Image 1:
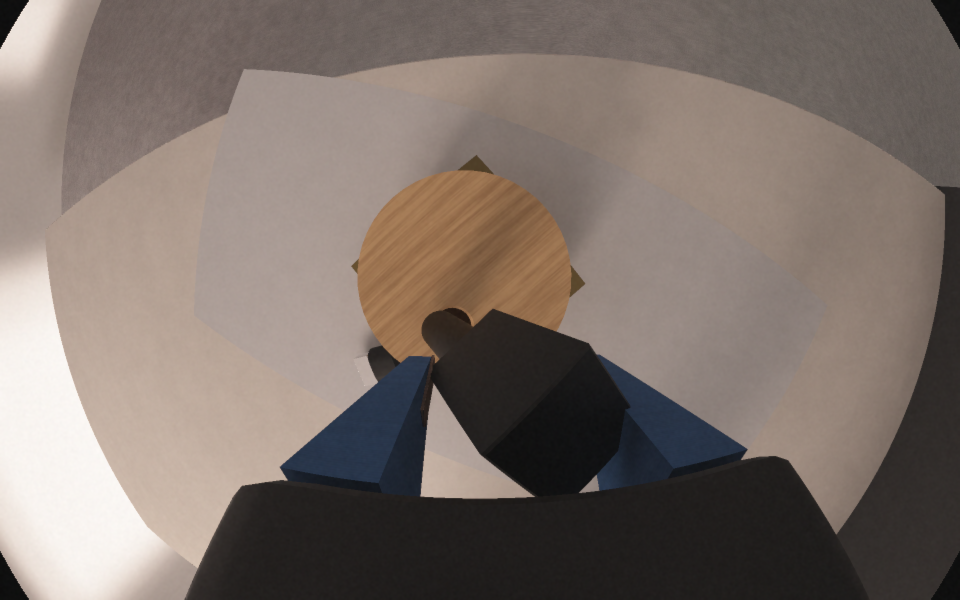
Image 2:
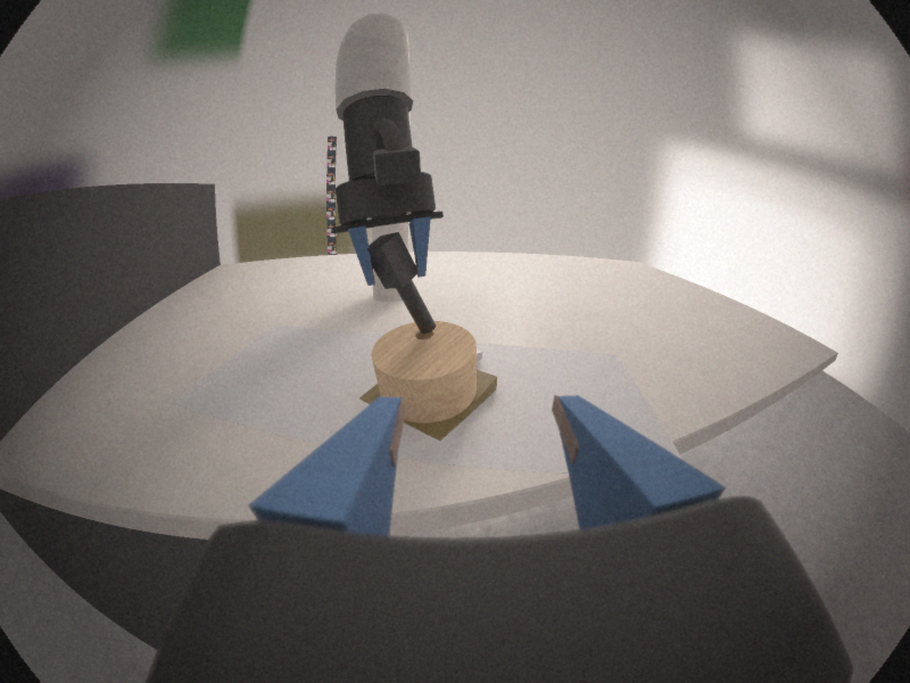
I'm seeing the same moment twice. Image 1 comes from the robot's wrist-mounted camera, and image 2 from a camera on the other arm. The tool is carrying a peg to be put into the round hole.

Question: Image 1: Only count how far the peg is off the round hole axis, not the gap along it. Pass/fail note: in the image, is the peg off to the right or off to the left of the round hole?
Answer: Off to the left

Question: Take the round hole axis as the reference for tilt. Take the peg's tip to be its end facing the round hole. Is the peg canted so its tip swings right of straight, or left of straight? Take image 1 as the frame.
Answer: Left
